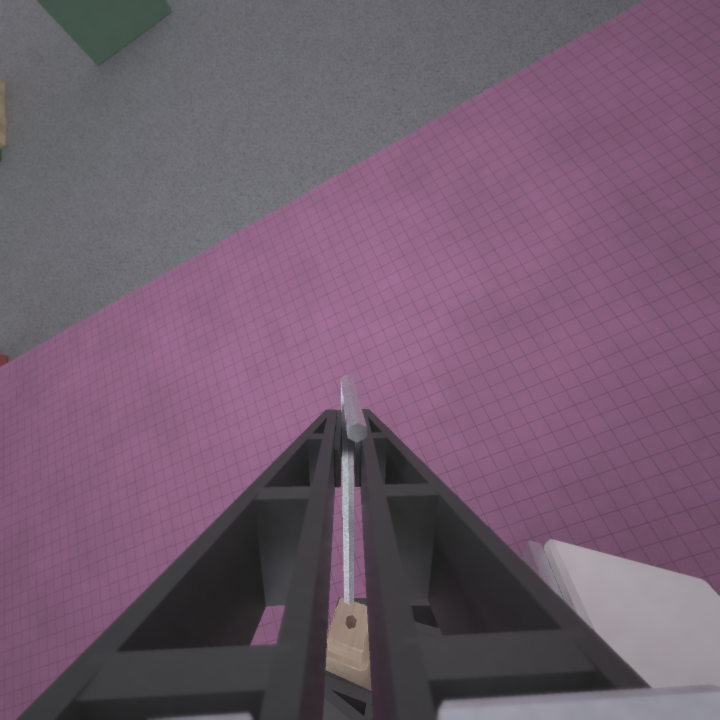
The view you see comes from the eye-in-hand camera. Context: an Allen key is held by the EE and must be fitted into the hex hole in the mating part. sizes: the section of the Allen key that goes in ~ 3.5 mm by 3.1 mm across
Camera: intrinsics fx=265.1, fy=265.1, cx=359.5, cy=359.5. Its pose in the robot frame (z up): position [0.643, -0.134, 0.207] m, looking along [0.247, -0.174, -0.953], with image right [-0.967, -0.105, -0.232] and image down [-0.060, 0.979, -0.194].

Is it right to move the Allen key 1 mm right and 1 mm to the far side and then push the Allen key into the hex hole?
Not yet. That move goes the wrong way. Turn the Allen key 22° clockwise, as seen from its back end. Shift the Allen key 1 mm right and 1 mm to the near side. Then push it straight in.
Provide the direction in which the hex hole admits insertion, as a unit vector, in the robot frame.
[0.02, 0.90, -0.43]
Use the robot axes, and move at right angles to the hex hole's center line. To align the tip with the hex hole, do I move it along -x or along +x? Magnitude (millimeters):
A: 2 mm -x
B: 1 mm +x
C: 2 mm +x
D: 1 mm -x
D
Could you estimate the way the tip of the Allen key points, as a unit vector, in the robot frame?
[0.00, 0.91, -0.41]
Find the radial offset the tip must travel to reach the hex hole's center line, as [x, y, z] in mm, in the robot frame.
[-0.8, 0.3, 0.5]
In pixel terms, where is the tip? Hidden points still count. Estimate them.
[348, 599]
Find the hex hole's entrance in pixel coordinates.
[350, 621]
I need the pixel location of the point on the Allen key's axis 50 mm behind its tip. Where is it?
[347, 457]
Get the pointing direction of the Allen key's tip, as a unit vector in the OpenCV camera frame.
[0.00, 0.97, 0.24]
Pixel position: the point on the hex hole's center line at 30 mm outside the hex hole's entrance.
[351, 547]
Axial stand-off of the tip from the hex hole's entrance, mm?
9 mm
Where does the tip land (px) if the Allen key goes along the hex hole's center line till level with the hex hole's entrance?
[348, 618]
